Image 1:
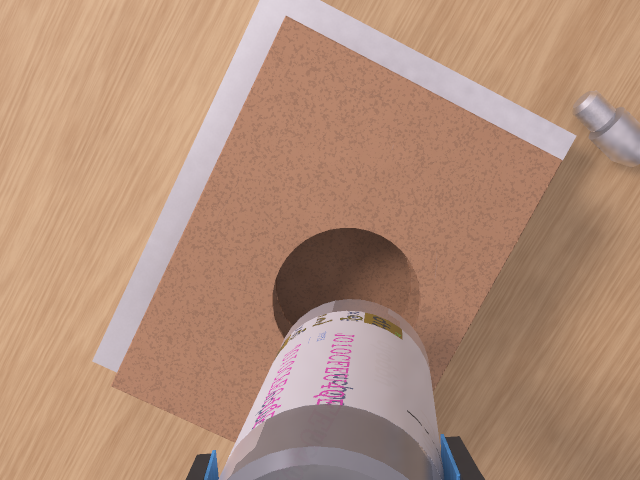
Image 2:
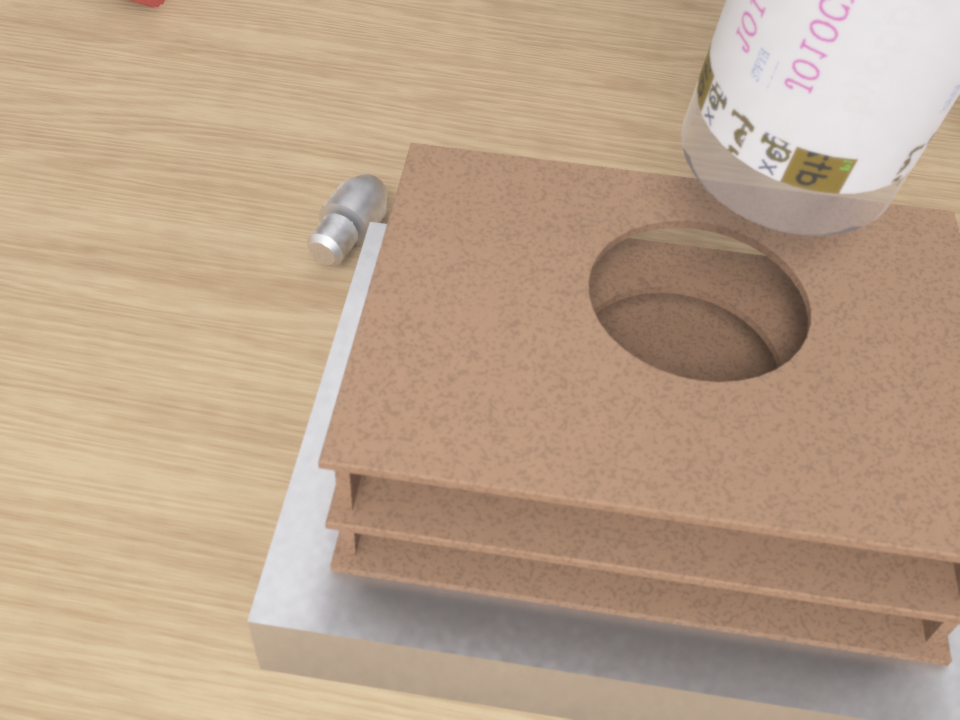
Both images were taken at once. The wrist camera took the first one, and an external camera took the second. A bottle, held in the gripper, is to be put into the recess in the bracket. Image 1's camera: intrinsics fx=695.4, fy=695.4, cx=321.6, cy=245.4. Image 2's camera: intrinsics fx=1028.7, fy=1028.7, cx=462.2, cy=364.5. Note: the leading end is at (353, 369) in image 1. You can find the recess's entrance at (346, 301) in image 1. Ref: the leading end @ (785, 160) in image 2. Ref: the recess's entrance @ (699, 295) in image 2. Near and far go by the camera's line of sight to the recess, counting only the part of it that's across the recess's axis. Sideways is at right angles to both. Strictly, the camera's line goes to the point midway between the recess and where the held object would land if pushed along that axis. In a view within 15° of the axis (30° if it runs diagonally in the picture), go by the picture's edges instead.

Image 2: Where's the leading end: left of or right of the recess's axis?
right
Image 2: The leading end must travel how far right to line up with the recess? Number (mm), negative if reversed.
-8.0
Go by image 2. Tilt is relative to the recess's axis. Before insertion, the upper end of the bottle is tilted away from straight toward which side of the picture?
Right
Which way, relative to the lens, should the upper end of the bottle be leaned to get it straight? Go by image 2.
Away from the lens
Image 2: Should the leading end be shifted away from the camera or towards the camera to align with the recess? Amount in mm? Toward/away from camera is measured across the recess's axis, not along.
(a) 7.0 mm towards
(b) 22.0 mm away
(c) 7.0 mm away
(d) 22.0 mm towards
a
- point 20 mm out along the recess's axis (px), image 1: (349, 318)
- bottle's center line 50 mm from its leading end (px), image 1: (339, 457)
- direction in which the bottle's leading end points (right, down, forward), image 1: [0.10, -0.20, 0.97]
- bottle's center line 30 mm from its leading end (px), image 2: (845, 35)
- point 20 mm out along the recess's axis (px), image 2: (720, 228)
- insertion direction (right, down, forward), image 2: [-0.04, 0.64, 0.77]
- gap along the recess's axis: 35.4 mm
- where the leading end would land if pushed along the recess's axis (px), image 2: (740, 285)
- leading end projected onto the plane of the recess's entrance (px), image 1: (347, 331)
